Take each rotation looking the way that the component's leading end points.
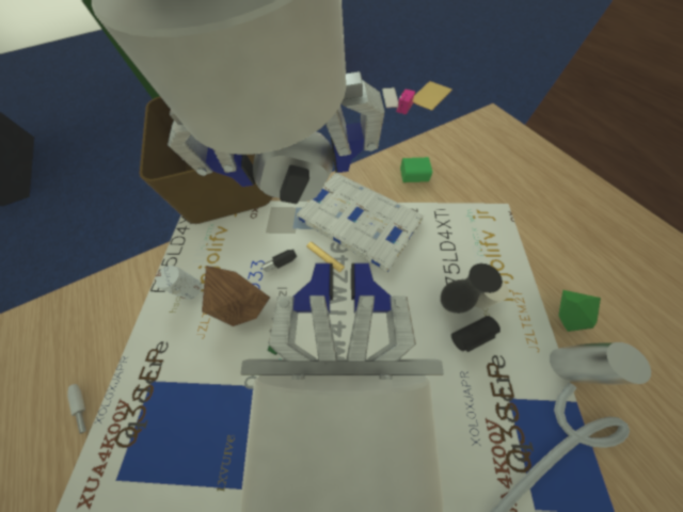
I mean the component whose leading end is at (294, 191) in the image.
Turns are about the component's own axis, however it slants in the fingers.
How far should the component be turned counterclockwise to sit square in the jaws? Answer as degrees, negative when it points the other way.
-31
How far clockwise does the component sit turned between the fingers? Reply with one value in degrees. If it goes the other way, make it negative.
-31
